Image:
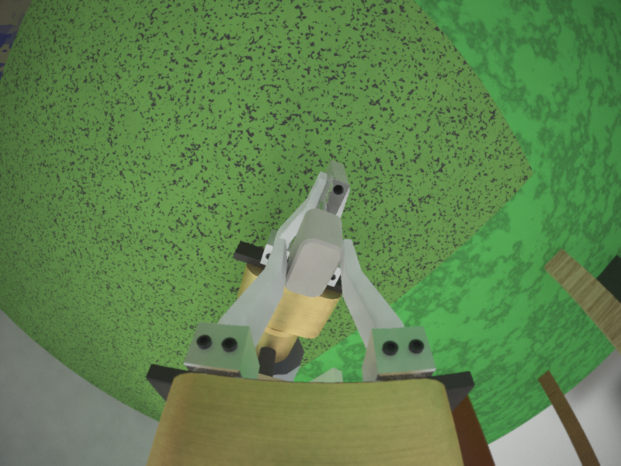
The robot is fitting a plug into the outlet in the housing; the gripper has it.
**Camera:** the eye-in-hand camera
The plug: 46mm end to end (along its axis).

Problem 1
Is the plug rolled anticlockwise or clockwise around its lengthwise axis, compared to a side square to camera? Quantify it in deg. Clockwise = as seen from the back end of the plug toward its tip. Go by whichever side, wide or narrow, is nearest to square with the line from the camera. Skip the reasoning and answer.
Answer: Clockwise, 17 deg
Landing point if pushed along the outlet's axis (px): (316, 216)
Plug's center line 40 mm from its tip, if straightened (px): (315, 254)

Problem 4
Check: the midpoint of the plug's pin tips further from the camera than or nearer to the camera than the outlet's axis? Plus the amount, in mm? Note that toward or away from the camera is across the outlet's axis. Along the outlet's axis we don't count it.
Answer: Further, 8 mm
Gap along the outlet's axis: 2 mm

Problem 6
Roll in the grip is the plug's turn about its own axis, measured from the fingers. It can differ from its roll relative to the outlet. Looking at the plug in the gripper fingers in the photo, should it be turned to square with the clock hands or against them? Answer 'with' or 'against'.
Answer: against
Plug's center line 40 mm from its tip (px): (312, 263)

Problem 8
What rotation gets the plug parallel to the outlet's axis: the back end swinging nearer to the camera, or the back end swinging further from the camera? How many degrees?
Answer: Nearer, 7 deg

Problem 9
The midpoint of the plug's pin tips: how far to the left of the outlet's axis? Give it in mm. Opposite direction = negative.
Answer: 9

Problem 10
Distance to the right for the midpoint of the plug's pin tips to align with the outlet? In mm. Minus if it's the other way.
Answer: 9
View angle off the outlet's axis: 21 deg
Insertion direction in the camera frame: [0.04, -0.45, 0.89]
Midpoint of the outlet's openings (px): (331, 204)
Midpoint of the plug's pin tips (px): (316, 217)
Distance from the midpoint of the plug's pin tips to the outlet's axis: 12 mm
